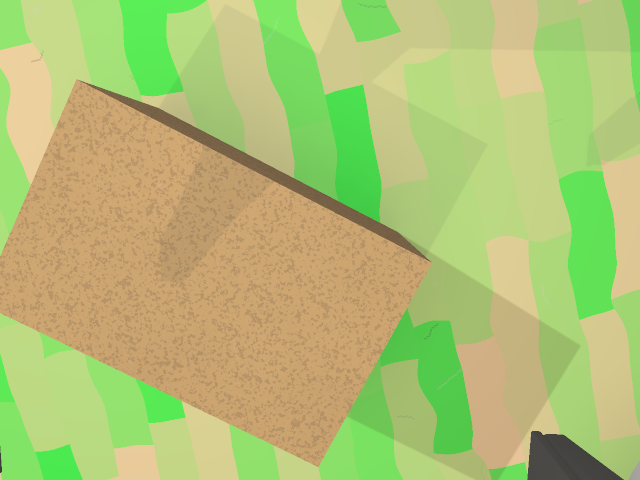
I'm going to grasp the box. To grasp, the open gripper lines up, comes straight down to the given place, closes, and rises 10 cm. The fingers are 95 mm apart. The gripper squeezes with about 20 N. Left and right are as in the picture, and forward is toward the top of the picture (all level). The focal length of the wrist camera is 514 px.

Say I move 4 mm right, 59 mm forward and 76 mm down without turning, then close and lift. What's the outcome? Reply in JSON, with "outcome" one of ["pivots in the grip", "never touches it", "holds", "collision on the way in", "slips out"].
{"outcome": "collision on the way in"}

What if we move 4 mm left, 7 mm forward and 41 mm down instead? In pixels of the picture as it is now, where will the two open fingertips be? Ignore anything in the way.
(81, 332) and (451, 340)
